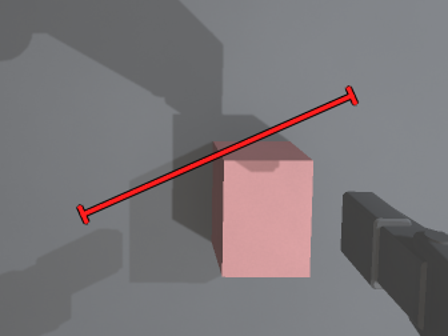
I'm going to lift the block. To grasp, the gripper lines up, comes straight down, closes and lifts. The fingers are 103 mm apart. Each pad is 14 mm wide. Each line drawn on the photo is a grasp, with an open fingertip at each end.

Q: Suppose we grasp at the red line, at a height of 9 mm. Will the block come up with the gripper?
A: No
